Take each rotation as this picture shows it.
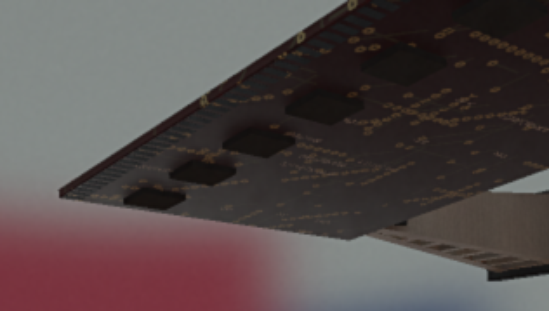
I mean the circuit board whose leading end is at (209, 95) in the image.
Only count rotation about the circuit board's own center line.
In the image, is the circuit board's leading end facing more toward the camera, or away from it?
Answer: toward
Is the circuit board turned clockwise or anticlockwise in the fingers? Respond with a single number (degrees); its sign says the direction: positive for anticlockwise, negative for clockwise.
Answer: 6
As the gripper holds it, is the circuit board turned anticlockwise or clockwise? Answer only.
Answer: anticlockwise
